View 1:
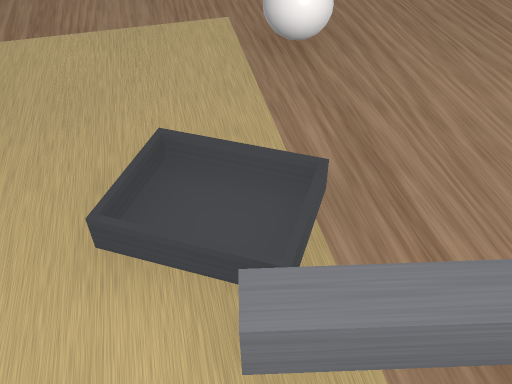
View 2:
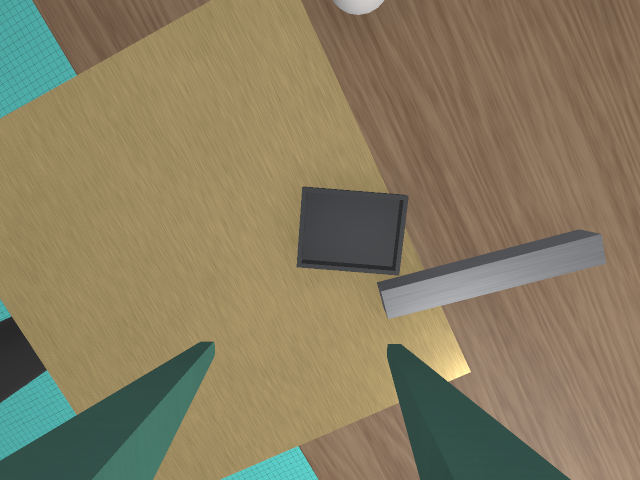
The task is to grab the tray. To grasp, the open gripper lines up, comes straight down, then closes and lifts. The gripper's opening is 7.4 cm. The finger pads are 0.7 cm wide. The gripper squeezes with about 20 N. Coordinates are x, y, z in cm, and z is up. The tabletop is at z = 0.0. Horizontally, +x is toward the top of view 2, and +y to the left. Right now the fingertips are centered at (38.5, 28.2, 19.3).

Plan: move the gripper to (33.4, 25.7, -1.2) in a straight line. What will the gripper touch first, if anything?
The solid steel bar
